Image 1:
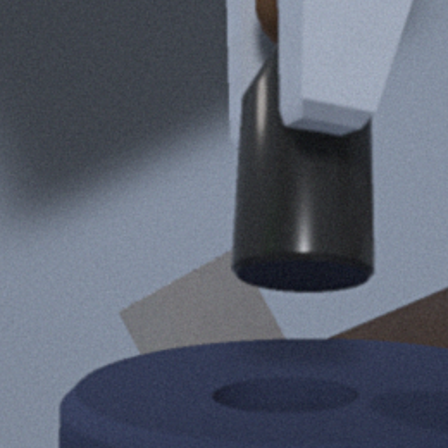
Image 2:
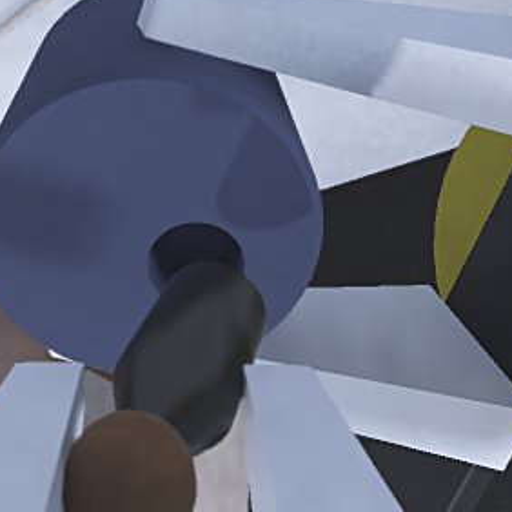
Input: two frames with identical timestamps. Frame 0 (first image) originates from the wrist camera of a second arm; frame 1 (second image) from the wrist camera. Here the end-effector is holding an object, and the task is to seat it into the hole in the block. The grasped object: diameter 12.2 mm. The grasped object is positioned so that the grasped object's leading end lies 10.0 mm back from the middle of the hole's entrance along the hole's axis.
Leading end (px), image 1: (302,277)
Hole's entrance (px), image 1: (285,393)
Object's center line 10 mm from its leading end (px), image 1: (305,168)
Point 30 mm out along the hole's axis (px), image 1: (286,48)
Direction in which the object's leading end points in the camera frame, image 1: [-0.02, 0.92, -0.40]
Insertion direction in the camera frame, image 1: [0.00, 1.00, -0.08]
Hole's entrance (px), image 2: (195,265)
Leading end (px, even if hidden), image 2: (215,308)
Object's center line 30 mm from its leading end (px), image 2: (121,501)
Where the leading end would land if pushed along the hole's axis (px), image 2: (210,259)
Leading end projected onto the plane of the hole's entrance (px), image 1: (302,397)
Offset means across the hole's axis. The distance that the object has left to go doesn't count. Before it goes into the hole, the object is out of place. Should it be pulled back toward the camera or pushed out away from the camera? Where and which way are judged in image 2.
Pushed out
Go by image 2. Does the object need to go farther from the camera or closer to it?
Farther from the camera, by 0.8 mm.
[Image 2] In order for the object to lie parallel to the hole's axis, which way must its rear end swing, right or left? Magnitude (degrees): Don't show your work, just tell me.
Right, 17°
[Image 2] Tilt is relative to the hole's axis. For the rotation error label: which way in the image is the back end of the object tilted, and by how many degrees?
Left, 17°
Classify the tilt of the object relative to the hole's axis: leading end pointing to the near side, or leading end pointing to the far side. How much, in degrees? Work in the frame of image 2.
Far side, 8°
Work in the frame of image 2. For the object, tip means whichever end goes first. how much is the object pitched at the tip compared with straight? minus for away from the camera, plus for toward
-8°
